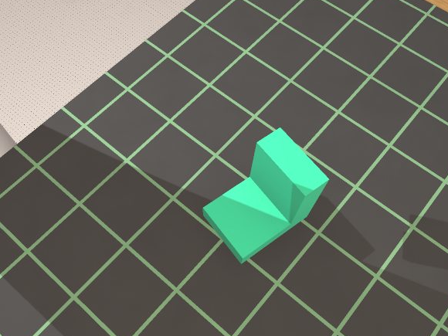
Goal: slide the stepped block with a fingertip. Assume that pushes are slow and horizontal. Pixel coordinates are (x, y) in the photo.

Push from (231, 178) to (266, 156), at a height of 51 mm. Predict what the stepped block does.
It slides, and turns clockwise by about 30° (seen from above).
